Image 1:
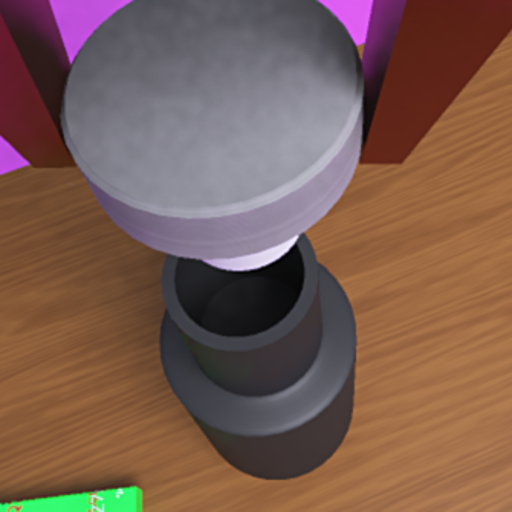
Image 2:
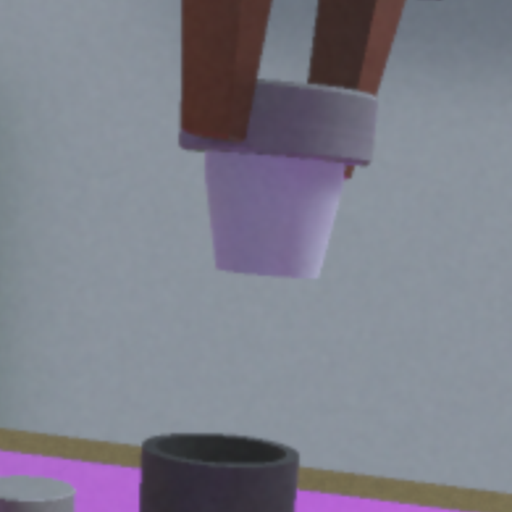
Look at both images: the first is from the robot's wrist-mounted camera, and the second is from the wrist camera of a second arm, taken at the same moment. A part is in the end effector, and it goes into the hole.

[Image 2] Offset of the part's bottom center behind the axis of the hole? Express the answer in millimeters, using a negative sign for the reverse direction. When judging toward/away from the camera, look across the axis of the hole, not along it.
1.7
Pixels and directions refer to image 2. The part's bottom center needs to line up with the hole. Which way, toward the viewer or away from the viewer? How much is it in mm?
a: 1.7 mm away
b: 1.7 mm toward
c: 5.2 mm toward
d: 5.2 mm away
b
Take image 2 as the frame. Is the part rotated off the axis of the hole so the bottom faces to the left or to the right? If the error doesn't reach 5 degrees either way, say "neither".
neither
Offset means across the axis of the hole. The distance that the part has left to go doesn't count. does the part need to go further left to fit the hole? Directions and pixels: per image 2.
yes
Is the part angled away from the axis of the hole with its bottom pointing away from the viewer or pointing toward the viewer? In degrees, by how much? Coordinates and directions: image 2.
0 degrees
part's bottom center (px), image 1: [241, 211]
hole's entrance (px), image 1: [239, 273]
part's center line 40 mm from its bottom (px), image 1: [210, 83]
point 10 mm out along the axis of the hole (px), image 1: [234, 256]
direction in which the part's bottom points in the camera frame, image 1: [0.10, 0.53, 0.84]
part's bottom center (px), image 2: [267, 272]
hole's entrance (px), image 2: [221, 449]
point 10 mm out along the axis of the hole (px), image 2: [223, 409]
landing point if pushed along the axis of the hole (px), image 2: [254, 450]
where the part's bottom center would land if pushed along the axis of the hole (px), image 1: [262, 295]
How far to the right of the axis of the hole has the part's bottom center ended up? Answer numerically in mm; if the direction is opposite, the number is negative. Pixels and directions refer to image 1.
4.1
